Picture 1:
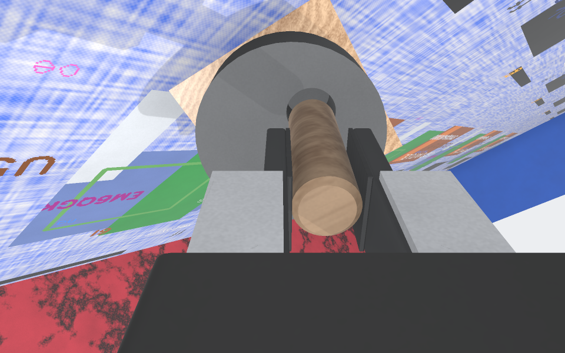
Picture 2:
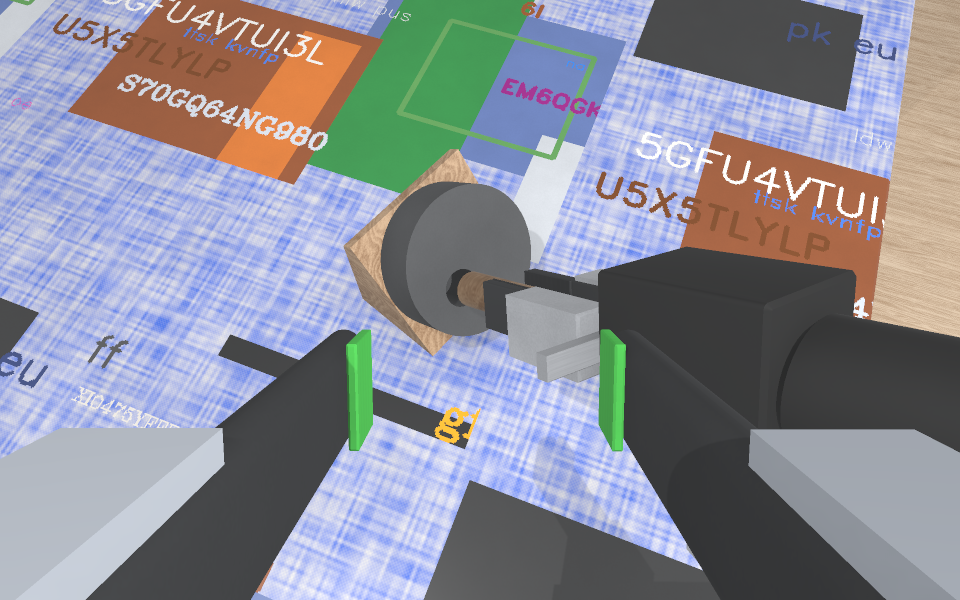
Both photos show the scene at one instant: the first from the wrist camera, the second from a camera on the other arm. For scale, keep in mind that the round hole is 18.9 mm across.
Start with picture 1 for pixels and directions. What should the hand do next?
Move the held cylinder 0.7 mm closer to the camera. Then push it straight in.
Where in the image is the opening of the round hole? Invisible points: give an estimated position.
(311, 112)
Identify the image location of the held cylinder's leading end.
(311, 120)
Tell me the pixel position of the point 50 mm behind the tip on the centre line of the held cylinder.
(323, 188)
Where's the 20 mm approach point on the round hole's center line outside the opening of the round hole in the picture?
(315, 132)
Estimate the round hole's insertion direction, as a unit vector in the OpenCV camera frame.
[0.00, -0.47, 0.88]
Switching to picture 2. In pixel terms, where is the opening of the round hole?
(461, 287)
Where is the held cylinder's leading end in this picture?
(469, 288)
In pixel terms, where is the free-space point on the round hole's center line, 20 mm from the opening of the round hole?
(486, 295)
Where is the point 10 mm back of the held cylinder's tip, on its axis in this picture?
(482, 291)
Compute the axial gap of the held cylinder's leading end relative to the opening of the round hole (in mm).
6.4 mm
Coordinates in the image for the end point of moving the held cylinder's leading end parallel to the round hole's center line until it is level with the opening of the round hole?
(462, 286)
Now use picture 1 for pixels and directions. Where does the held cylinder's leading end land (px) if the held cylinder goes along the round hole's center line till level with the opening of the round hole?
(310, 114)
